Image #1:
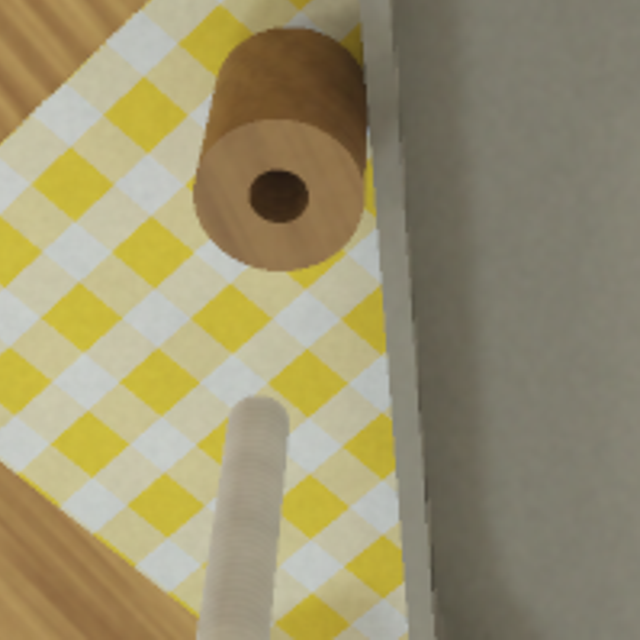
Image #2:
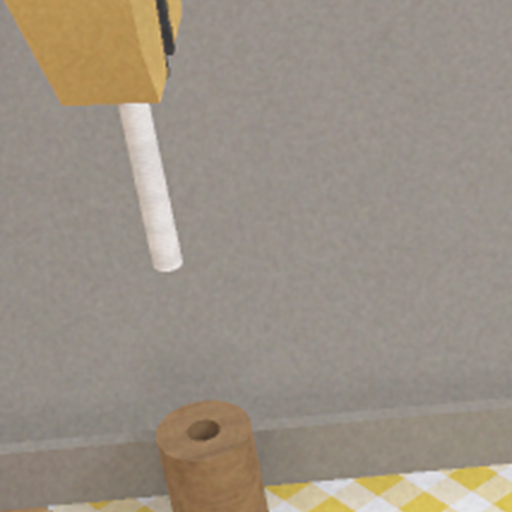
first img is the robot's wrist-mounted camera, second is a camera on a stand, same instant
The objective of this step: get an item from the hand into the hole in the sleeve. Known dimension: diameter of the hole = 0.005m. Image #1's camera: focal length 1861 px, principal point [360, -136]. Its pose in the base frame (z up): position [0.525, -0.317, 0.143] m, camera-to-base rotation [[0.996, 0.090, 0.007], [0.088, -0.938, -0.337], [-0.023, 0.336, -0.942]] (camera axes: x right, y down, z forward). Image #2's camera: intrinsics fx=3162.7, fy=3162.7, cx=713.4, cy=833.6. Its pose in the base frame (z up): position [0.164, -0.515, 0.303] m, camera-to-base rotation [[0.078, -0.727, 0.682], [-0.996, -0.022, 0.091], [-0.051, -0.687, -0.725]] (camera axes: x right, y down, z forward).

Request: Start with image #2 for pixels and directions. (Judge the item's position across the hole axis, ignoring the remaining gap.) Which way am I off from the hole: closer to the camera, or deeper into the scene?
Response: Deeper into the scene.
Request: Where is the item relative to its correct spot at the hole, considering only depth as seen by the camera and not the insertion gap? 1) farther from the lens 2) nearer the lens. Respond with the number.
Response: 1
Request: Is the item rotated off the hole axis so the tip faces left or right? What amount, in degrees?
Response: 0°
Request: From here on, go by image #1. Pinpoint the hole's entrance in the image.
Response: [278, 196]
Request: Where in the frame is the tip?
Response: [258, 421]
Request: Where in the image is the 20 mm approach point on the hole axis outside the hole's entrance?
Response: [260, 336]
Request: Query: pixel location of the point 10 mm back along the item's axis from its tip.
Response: [246, 521]
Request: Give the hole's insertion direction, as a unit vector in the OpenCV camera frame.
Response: [0.02, -0.34, 0.94]
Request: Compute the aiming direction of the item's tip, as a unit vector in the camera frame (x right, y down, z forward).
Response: [0.02, -0.34, 0.94]
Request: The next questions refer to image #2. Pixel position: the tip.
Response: [167, 262]
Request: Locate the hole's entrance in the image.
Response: [203, 430]
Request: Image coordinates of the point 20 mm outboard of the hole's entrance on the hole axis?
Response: [180, 322]
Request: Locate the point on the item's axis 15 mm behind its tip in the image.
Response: [148, 174]
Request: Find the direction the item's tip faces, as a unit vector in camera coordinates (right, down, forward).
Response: [0.05, 0.69, 0.73]
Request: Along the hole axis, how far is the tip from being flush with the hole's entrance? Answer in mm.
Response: 30 mm
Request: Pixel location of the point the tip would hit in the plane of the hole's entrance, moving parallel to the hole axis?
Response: [203, 427]
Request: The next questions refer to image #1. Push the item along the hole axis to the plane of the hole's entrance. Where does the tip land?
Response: [286, 195]
